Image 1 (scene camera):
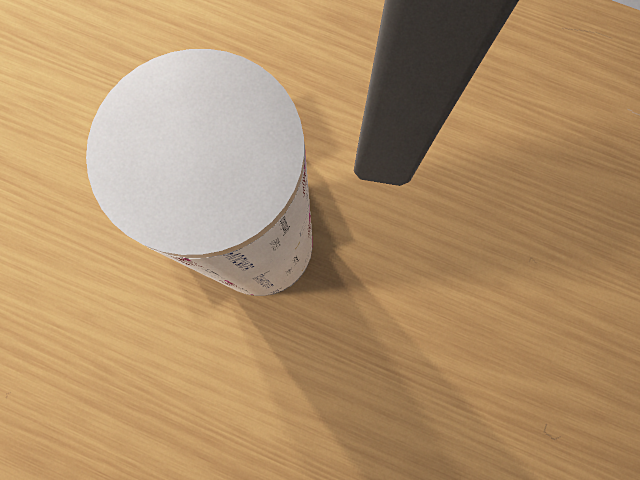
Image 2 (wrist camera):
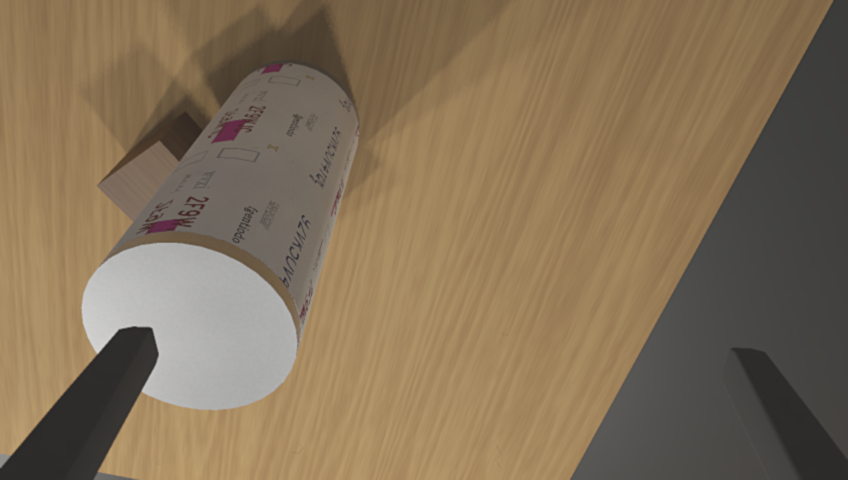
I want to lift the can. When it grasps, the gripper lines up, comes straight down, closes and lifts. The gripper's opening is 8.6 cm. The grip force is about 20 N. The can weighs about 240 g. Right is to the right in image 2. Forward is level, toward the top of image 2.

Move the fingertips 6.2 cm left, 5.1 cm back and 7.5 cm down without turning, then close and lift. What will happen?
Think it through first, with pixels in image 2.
Open fingertips: (76, 302) and (375, 313)
Their height above the table: 11.0 cm
Way in: clear.
The fingers overlap it by 2.4 cm from their tips.
Width at the pads: 5.0 cm
Once gripped, the pads press on it about 20° from head-on.
Weight: about 240 g
Center of mass: (256, 202), 1.1 cm horizontally from the middle of where it's gripped
The pads can hold that.
Answer: It's held firmly, and lifts cleanly.

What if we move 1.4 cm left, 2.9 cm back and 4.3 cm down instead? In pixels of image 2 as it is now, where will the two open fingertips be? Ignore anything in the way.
(190, 314) and (571, 327)

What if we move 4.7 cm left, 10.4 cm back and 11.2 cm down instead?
(199, 357) and (431, 365)

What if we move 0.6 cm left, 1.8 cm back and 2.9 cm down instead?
(197, 317) and (627, 332)

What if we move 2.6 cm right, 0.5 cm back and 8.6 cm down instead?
(378, 141) and (713, 151)

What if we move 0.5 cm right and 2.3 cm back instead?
(215, 447) and (727, 467)

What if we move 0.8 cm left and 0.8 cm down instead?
(126, 308) and (659, 327)
